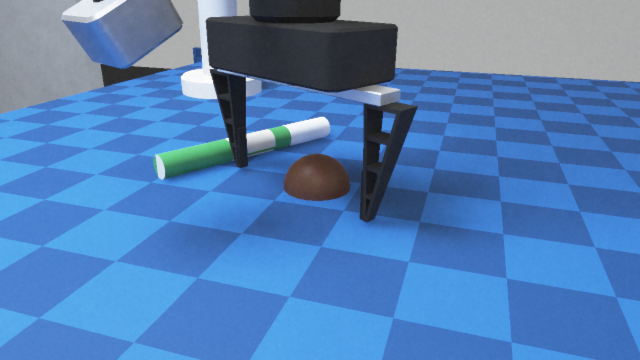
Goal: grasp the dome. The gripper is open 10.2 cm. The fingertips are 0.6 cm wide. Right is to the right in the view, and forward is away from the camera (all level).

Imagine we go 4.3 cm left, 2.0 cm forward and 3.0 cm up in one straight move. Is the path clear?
No
